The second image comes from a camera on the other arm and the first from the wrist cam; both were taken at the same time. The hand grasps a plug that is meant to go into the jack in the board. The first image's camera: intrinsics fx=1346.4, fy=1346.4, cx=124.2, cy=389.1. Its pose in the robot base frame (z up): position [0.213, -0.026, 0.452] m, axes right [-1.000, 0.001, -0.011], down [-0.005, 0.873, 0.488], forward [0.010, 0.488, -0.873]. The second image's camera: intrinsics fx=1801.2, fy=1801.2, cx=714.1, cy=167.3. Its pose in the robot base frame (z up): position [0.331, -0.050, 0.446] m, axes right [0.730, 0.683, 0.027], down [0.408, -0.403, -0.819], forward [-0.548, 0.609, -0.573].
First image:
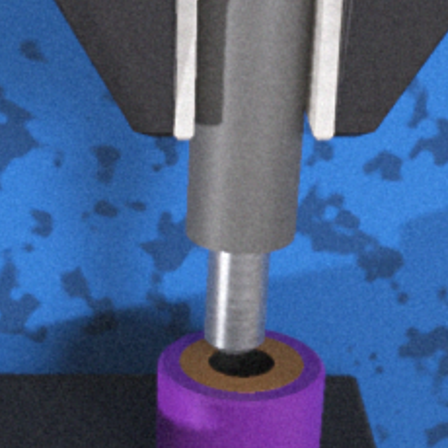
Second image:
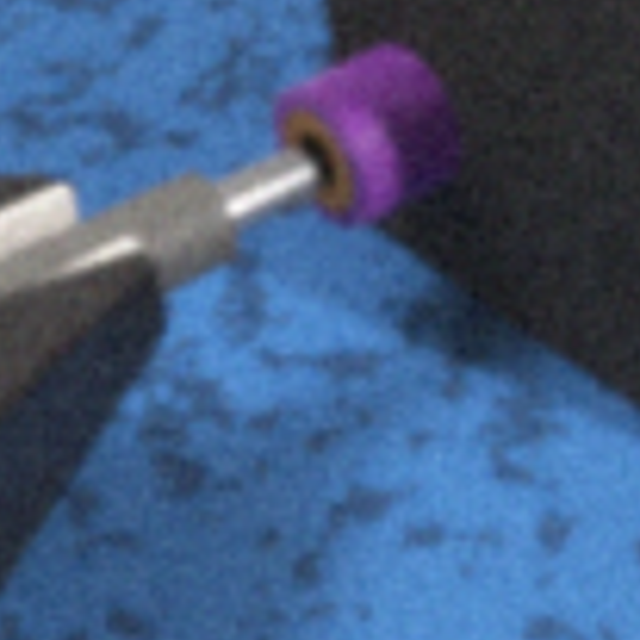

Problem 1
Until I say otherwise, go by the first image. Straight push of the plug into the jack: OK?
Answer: Not yet. Move the plug 1 mm to the right. Then guide it straight in.
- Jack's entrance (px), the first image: (241, 362)
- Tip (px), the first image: (233, 344)
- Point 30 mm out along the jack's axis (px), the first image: (256, 36)
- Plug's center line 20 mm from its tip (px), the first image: (246, 133)
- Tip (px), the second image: (307, 171)
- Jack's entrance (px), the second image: (318, 161)
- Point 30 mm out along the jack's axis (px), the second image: (43, 296)
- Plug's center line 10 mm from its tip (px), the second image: (220, 213)
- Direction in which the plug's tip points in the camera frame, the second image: [0.69, -0.40, 0.60]
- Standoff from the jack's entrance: 2 mm
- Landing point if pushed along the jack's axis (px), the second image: (322, 163)
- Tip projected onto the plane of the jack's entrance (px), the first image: (233, 362)

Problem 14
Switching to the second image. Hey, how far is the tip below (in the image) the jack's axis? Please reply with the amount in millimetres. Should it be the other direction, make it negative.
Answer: 0

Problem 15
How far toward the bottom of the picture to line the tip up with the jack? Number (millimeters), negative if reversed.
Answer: 0

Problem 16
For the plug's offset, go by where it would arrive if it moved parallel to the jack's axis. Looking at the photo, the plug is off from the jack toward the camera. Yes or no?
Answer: Yes

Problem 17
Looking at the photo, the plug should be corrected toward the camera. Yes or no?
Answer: No
